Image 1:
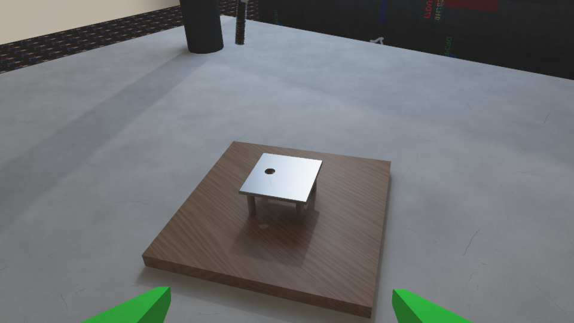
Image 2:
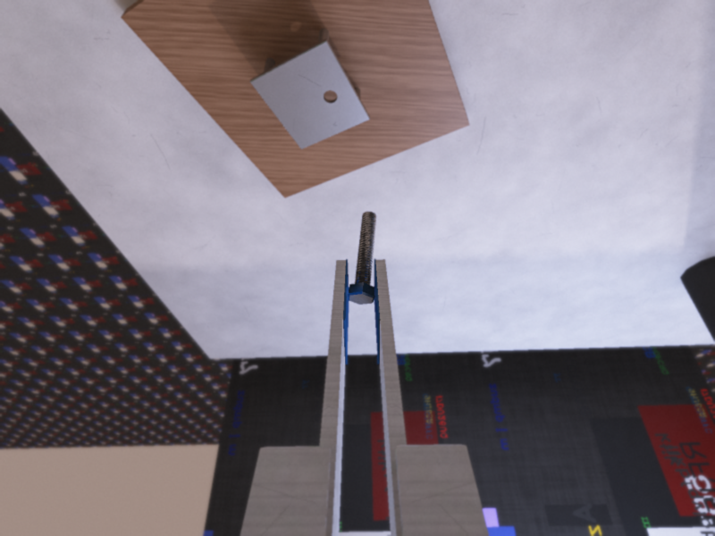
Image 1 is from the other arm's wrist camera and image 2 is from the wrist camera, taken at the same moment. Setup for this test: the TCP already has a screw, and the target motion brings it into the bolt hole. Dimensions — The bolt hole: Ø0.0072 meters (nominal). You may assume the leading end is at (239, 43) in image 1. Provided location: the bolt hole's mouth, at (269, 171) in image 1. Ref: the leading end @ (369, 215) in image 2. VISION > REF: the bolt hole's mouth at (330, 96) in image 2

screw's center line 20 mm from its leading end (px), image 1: (241, 7)
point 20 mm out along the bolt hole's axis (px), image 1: (268, 145)
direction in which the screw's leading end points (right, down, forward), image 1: [-0.13, 0.84, 0.53]
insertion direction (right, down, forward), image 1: [0.03, 0.83, 0.55]
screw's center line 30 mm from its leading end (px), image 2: (362, 282)
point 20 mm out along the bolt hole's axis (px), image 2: (329, 120)
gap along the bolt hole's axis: 82.6 mm
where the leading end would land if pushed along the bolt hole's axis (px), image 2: (365, 95)
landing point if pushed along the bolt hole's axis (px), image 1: (251, 162)
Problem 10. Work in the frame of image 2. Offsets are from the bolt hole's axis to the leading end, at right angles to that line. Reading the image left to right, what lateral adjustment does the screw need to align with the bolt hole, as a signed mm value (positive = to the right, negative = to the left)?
-18.0 mm
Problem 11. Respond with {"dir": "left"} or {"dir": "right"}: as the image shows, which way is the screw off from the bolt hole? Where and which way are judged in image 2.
{"dir": "right"}
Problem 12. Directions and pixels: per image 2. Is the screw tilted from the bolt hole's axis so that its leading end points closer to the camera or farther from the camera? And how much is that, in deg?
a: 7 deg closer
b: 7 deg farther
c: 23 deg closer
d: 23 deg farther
a
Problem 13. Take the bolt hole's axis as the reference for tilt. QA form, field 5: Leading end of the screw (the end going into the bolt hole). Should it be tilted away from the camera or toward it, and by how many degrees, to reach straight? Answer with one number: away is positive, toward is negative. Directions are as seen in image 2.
7°
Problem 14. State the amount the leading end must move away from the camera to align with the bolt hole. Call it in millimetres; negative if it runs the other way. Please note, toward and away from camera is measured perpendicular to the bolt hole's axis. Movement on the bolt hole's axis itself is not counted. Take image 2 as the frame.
1.3
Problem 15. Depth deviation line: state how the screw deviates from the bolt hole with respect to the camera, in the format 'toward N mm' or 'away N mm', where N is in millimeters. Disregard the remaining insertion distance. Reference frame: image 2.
toward 1.3 mm
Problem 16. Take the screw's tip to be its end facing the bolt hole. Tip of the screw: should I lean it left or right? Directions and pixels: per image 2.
Left.
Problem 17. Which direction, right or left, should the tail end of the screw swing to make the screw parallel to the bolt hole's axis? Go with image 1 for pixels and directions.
left
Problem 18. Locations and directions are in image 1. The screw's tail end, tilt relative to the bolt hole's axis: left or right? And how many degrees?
right, 9 deg
